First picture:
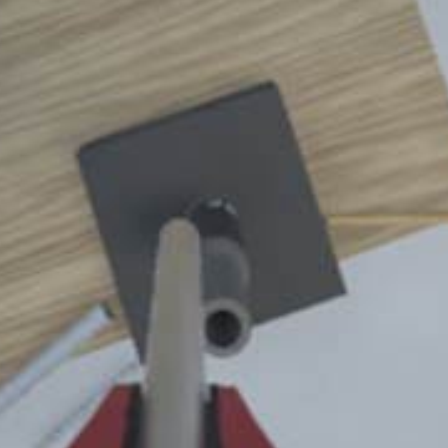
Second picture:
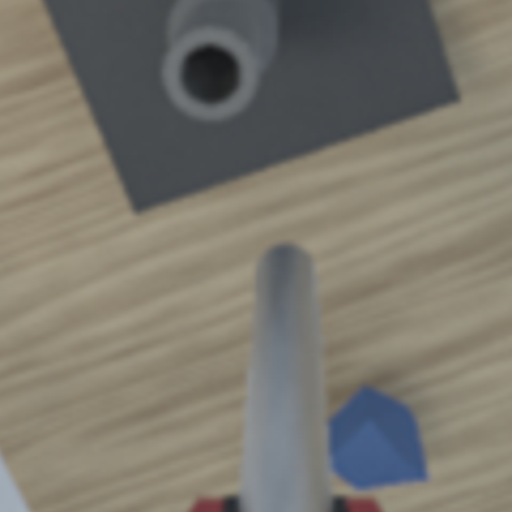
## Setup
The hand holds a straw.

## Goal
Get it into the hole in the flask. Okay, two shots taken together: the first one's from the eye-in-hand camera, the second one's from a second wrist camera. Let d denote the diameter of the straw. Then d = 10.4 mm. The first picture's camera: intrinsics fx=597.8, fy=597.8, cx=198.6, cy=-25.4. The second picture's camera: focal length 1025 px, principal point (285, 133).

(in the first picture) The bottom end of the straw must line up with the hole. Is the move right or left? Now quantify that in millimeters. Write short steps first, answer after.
Tip at (179, 238), hole at (222, 328)
Gap along the axis ≈ 15.6 mm
Pushed straight in, it lands at (180, 219)
Its miss has a component of 36.8 px left
Scale that way ≈ 3.42 px/mm
Offset = 36.8 / 3.42 = 10.8 mm
So: 10.8 mm right
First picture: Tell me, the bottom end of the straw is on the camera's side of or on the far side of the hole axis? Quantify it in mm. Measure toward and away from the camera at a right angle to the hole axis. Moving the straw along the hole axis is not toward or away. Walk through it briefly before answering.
The first picture: tip at (179, 238), hole at (222, 328)
The second picture: tip at (286, 271), hole at (210, 74)
Let g be the gap along the axis, d the offset away from the first picture's camera, and s the offset to the right in the first picture
s ≈ -10.7 mm
In the first picture it looks -21.8 mm out along the axis: 0.45 g + 0.89 d + 0.05 s = -21.8
In the second picture it looks 28.4 mm out along the axis: 0.24 g - 0.9 d + 0.36 s = 28.4
Solving: g = 15.5 mm, d = -31.7 mm
So: 31.7 mm to the camera's side
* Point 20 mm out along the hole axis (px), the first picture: (227, 369)
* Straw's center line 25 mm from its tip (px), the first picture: (177, 282)
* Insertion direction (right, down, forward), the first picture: [-0.02, 0.07, 1.00]
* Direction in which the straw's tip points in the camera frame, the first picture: [-0.02, 0.05, 1.00]
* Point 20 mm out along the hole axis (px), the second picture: (201, 104)
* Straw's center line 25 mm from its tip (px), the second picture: (286, 339)
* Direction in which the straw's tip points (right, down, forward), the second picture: [0.00, -0.27, 0.96]
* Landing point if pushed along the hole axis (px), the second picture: (286, 236)
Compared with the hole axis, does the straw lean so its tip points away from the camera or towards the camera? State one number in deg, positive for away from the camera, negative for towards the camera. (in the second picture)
1
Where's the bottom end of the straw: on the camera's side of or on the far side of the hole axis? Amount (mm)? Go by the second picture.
29.1 mm to the far side
